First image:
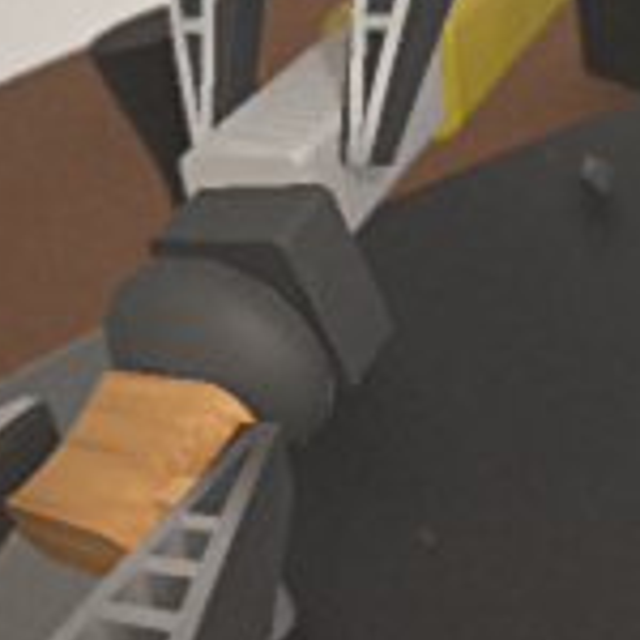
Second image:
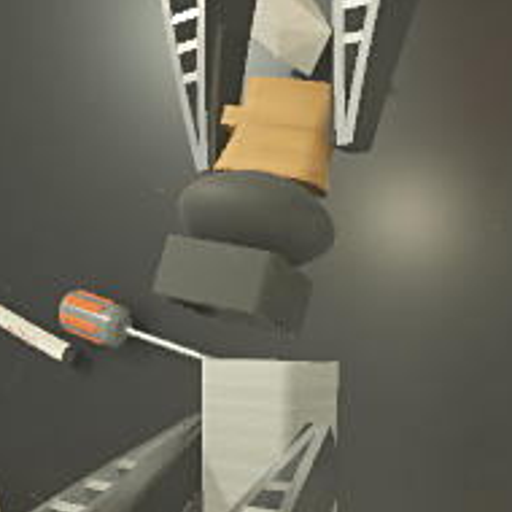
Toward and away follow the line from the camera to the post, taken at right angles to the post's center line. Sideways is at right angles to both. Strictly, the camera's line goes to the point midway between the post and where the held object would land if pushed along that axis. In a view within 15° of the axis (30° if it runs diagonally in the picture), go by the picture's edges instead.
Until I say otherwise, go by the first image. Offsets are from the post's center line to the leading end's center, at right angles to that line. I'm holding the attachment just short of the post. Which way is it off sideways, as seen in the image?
Right.

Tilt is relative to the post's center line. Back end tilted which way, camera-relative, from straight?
Away from the camera.

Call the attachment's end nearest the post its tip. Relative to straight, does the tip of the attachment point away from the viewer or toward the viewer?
toward

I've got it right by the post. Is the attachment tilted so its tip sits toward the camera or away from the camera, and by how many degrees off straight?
Tip toward the camera, 12°

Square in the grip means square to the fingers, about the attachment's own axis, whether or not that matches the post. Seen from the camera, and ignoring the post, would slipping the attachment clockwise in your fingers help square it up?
Yes

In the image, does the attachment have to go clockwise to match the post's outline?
Yes.

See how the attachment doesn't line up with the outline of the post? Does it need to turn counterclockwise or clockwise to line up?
clockwise

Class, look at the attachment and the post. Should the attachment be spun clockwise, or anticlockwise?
clockwise
